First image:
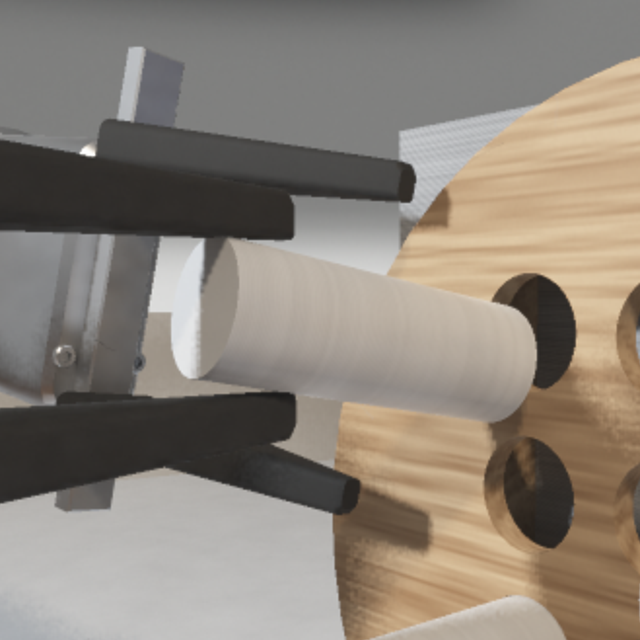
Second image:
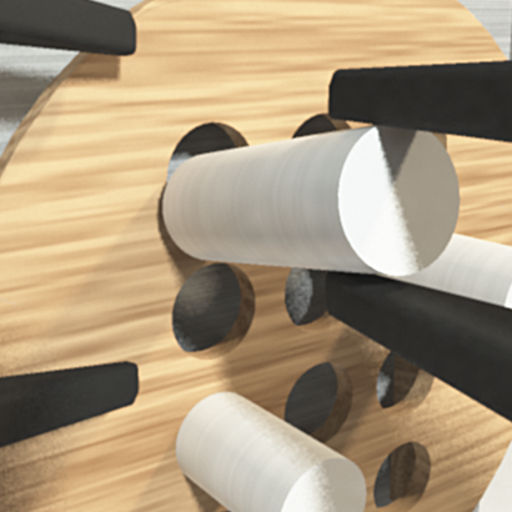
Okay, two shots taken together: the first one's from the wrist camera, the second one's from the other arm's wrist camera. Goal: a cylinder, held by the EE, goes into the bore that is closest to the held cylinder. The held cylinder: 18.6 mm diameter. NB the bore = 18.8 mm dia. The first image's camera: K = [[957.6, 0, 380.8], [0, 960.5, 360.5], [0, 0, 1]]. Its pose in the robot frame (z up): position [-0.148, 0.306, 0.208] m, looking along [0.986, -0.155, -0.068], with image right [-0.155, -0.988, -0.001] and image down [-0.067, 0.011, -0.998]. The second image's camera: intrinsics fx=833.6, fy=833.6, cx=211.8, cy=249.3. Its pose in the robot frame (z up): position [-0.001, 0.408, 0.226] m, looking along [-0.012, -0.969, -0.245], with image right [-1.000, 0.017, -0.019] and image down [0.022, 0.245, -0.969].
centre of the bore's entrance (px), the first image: (528, 332)
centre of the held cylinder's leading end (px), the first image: (493, 363)
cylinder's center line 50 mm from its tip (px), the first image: (206, 306)
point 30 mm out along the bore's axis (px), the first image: (385, 338)
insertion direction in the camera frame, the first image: [0.76, -0.05, 0.65]
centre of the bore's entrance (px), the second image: (212, 174)
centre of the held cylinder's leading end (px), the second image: (211, 207)
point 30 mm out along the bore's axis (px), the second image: (321, 199)
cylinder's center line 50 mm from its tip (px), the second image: (399, 198)
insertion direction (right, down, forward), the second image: [-0.55, -0.20, 0.82]
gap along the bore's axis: 5 mm
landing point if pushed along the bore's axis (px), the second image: (197, 203)
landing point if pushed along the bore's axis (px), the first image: (512, 362)
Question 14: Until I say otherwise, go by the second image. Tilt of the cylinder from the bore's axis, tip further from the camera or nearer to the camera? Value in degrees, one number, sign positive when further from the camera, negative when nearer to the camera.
8
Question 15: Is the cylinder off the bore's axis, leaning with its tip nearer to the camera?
no
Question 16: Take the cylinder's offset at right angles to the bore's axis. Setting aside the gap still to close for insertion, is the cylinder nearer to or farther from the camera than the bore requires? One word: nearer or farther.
nearer
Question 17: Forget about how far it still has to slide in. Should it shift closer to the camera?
No
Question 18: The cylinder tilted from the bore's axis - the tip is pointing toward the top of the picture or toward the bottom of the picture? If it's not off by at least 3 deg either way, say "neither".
down
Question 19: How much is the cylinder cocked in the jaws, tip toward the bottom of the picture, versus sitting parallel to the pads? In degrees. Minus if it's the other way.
11
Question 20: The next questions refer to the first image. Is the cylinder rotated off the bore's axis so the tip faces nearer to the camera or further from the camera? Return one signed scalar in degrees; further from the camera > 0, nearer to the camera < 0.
-4
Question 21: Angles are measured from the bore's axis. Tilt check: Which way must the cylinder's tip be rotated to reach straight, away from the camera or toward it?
The tip must be rotated 4° away from the camera.
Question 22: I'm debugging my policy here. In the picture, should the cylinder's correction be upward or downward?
Upward
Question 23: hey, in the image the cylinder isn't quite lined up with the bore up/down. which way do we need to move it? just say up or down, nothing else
up
